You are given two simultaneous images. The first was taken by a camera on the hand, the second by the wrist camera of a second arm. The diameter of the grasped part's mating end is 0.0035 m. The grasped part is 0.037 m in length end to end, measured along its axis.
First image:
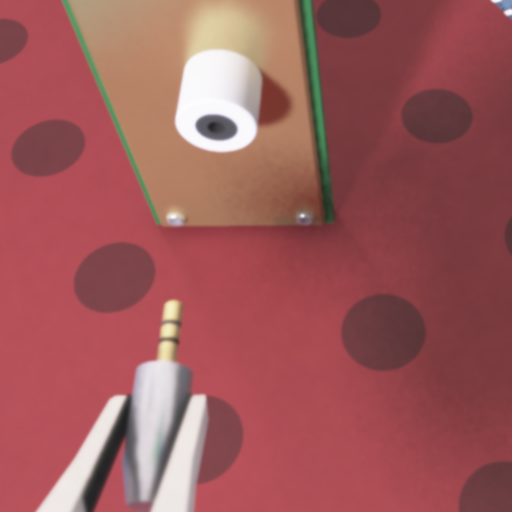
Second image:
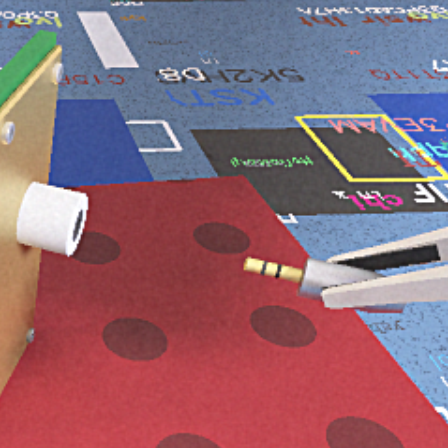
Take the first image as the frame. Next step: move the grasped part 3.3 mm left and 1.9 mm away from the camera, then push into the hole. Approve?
Not yet. That move goes the wrong way. Move the grasped part 3.3 mm right and 1.9 mm away from the camera. Then slide it straight in.
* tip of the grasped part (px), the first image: (174, 303)
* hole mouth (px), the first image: (216, 127)
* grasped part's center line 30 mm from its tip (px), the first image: (153, 461)
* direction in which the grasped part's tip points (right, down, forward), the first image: [-0.02, -0.82, 0.58]
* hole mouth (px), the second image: (77, 225)
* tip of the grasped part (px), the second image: (244, 263)
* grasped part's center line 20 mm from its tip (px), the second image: (327, 282)
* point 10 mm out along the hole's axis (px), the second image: (112, 233)
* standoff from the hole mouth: 45.0 mm
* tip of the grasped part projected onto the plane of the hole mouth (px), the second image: (76, 222)
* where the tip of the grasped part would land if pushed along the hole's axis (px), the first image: (202, 119)
